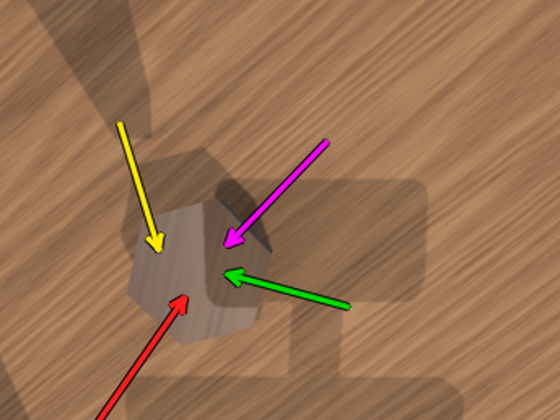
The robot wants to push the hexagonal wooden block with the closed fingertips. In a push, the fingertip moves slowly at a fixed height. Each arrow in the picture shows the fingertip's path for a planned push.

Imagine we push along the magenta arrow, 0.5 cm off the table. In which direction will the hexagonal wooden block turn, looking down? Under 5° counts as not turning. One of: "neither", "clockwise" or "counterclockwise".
neither
